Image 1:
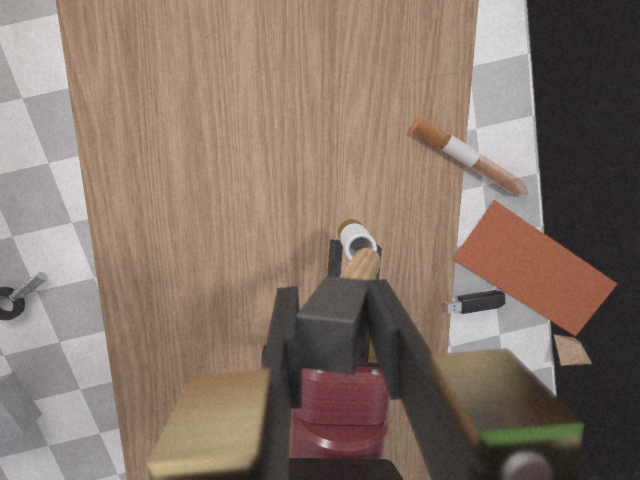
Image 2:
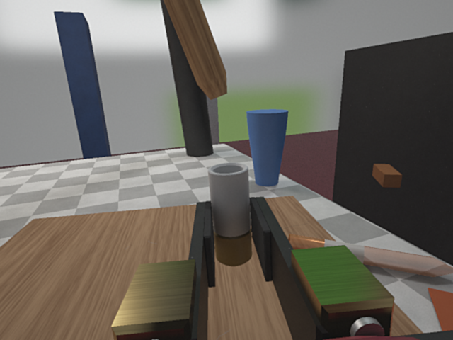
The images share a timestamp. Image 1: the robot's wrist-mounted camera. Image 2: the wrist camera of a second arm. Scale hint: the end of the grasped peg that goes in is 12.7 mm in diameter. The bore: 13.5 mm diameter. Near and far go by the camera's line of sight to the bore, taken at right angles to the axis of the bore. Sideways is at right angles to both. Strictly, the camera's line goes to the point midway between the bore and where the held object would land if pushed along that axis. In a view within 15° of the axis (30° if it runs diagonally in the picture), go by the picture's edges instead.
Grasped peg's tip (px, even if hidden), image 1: (368, 257)
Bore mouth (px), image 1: (361, 249)
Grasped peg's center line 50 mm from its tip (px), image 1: (350, 293)
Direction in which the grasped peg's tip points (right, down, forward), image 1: [0.25, -0.22, 0.94]
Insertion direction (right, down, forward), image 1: [-0.05, -0.24, 0.97]
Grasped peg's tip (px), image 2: (218, 96)
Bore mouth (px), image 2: (227, 167)
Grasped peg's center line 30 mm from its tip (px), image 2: (189, 20)
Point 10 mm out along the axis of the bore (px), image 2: (226, 145)
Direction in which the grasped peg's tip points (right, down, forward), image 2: [0.36, 0.88, 0.30]
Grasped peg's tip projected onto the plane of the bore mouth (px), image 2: (223, 165)
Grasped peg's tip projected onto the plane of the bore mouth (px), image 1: (359, 241)
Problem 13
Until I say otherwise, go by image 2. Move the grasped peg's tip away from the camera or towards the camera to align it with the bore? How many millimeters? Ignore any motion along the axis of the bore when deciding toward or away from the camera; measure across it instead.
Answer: Towards, 4.2 mm
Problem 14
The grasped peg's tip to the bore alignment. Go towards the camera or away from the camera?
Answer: Towards
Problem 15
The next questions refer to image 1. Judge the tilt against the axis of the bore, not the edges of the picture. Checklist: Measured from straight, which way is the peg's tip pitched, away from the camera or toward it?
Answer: The tip is pitched 10° away from the camera.
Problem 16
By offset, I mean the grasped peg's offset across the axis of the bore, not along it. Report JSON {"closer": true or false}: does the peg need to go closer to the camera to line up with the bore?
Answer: {"closer": false}
